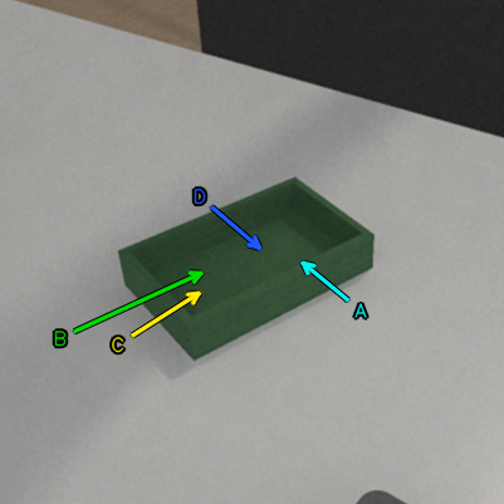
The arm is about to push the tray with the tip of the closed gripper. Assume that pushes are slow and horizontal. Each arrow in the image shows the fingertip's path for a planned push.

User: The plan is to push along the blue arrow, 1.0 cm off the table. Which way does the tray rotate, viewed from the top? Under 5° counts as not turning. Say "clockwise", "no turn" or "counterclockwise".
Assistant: clockwise
